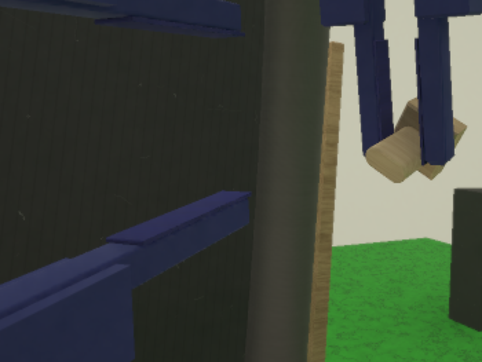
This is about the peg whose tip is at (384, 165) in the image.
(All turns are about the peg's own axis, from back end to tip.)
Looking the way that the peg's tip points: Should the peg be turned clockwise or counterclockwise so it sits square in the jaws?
clockwise
